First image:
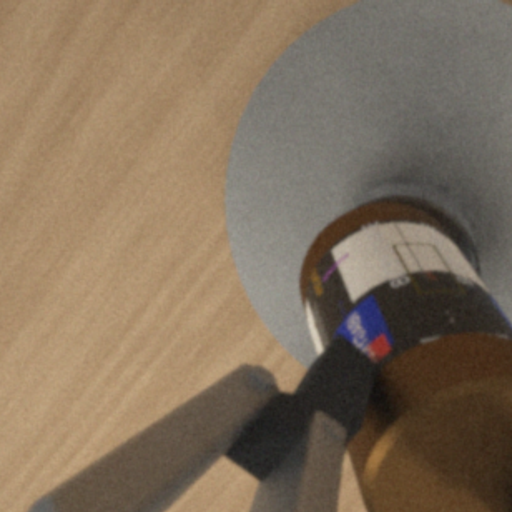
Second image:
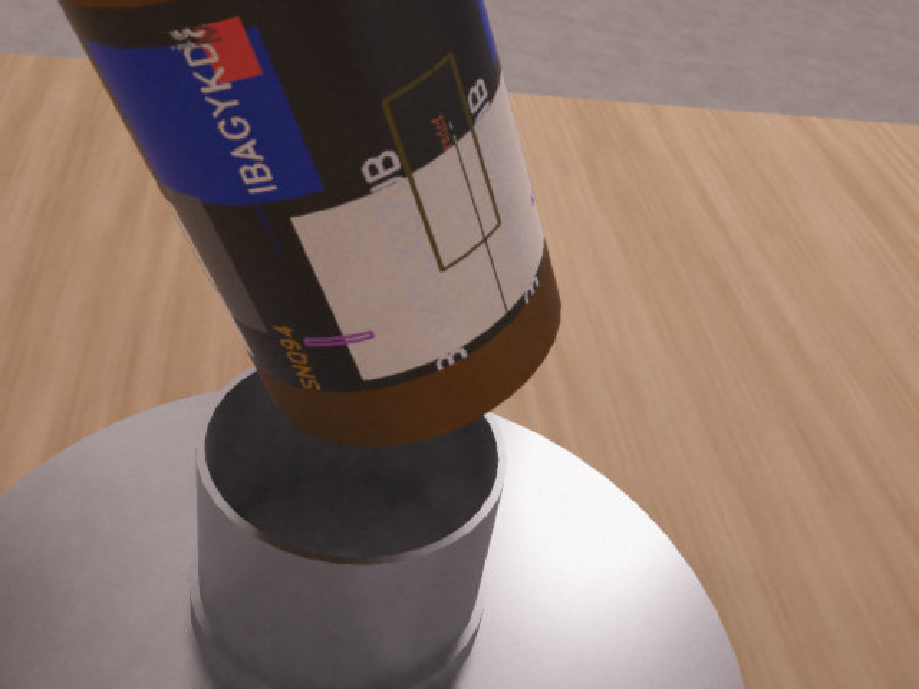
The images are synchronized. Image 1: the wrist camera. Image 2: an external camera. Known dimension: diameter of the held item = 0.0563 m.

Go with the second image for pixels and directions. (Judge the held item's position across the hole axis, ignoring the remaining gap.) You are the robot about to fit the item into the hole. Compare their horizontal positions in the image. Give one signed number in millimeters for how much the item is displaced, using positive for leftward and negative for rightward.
-9 mm
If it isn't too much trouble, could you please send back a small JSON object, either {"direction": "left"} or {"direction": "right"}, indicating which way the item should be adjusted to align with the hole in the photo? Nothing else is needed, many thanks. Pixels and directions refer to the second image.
{"direction": "left"}
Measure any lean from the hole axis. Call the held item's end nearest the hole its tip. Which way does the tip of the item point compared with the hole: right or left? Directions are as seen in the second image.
Right
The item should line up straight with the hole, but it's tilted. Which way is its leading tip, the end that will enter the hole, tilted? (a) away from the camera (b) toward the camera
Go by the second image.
a
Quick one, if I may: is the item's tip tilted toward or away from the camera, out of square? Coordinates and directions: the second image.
Away
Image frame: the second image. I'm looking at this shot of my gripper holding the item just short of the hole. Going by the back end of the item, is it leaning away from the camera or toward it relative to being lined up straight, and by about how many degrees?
Toward the camera, 4°
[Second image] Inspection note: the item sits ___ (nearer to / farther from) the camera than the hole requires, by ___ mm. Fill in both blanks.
Farther from, 1 mm
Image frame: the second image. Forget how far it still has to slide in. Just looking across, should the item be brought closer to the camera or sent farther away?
closer
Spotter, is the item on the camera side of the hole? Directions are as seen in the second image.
No
